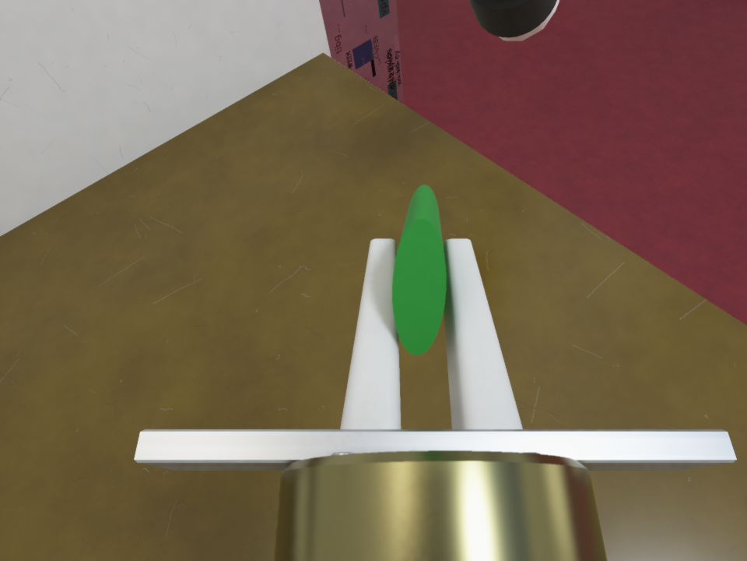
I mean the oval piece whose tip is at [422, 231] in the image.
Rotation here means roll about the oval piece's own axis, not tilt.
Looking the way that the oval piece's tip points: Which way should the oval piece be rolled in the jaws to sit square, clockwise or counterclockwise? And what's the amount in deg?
0 deg

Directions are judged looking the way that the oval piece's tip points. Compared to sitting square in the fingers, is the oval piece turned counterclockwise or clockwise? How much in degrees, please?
0 deg

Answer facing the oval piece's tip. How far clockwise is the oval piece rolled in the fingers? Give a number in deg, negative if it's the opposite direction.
0
